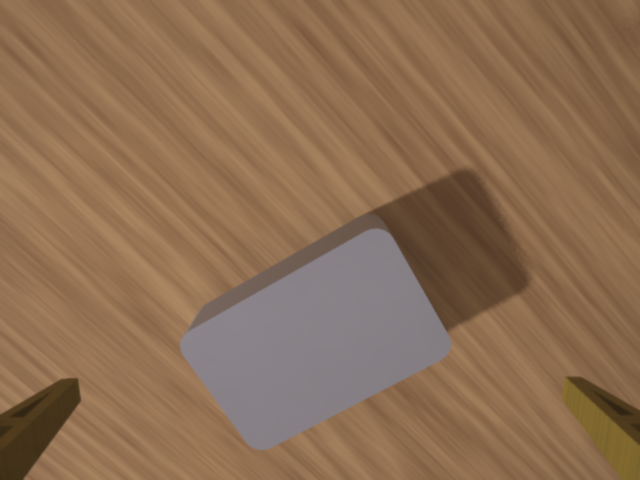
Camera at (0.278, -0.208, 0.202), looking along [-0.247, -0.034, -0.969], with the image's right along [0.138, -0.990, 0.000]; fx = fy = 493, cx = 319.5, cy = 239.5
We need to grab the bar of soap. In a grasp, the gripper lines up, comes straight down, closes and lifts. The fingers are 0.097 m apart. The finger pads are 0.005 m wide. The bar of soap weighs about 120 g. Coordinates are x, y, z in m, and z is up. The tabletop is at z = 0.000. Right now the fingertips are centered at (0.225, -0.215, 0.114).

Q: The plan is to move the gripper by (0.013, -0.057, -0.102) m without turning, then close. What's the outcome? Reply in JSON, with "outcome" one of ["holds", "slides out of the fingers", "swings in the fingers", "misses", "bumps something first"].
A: {"outcome": "bumps something first"}
